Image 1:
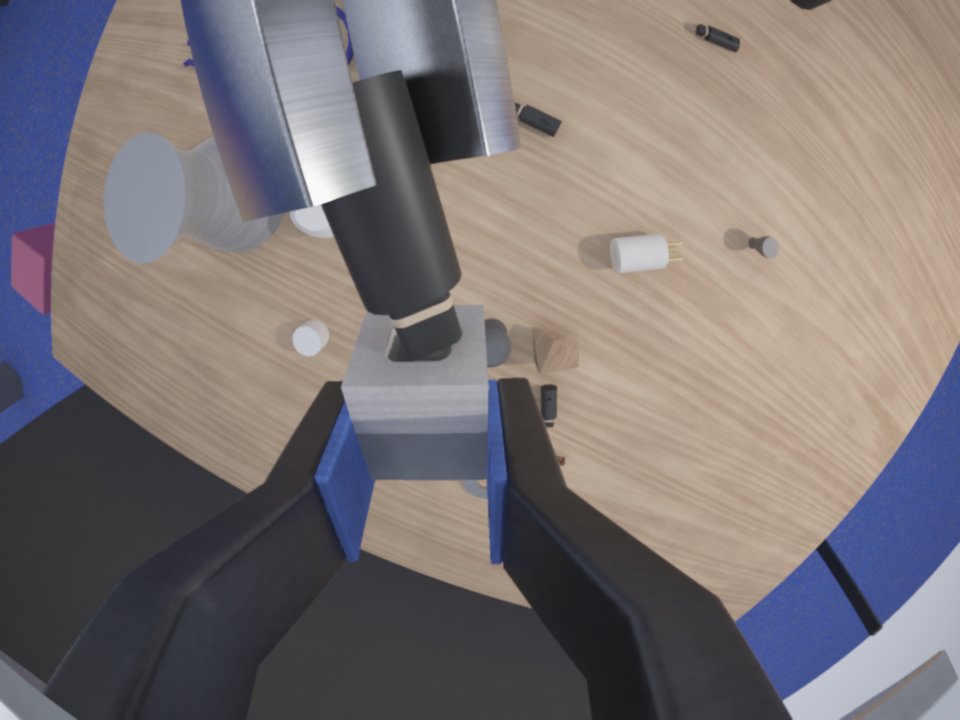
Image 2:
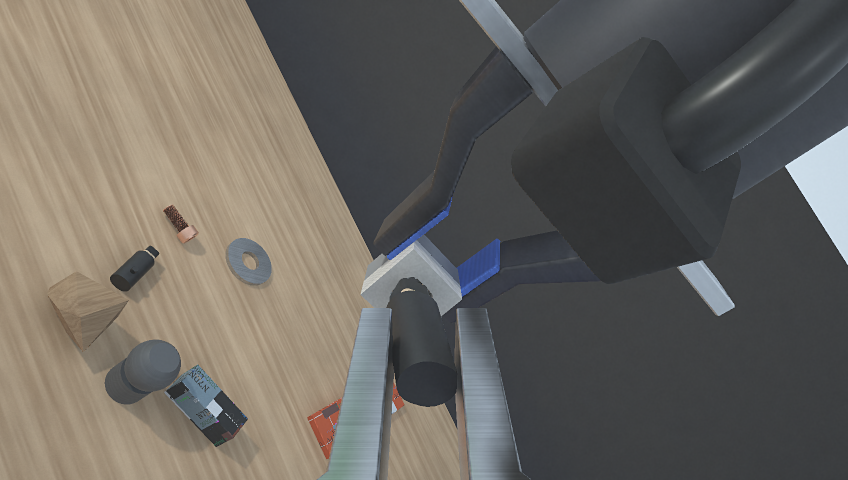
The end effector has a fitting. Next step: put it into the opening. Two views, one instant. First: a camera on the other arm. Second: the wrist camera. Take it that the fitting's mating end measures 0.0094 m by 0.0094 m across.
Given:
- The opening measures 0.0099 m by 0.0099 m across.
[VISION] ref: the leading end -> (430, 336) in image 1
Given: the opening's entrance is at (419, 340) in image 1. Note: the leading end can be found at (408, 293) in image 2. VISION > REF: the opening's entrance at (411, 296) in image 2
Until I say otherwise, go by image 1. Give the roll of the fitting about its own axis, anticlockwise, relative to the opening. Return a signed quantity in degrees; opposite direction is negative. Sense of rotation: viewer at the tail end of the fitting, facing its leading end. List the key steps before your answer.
Across its leading end, its midline runs from (404, 347) to (455, 325)
Matched to the opening, that would run from (404, 342) to (457, 330)
So it's rolled about 19° anticlockwise
=> 19
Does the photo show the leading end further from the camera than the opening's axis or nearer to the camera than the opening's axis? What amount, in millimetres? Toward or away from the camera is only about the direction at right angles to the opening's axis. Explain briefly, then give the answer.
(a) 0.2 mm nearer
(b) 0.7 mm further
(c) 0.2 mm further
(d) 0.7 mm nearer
Image 1: leading end at (430, 336), opening at (419, 340)
Image 2: leading end at (408, 293), opening at (411, 296)
Let g be the gap along the axis, d the offset away from image 1's camera, and s the offset to the right in image 1
s ≈ 1.8 mm
In image 1 it looks 0.5 mm out along the axis: 0.81 g + 0.59 d - 0.01 s = 0.5
In image 2 it looks -1.0 mm across the axis (right is positive): -0.6 d - 0.8 s = -1.0
Solving: g = 1.2 mm, d = -0.7 mm
=> d
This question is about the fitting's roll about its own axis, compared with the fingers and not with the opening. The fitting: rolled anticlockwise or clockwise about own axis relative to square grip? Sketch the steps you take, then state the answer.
Across its leading end, its midline runs from (404, 347) to (455, 325)
Square in the fingers, that would run from (410, 352) to (448, 321)
So it's rolled about 29° clockwise
=> Clockwise
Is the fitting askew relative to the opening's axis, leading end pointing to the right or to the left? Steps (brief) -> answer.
Leading end at (430, 336)
20 mm back along its center line: (388, 222)
If it were straight, that would be at (420, 217)
The difference has a component of 31.8 px to the left
At about 7.34 px/mm, that's 31.8 / 7.34 = 4.3 mm
Its tail end leans asin(4.3 / 20) = 12° that way, so its leading end points to the right
=> Right
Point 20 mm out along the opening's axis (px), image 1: (407, 225)
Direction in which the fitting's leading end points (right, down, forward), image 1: [0.23, 0.75, 0.62]
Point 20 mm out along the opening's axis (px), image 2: (409, 328)
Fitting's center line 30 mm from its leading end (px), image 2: (422, 358)
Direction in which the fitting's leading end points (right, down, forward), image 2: [-0.14, -0.47, 0.87]
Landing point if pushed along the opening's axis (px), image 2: (408, 291)
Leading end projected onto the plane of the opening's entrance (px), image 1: (430, 342)
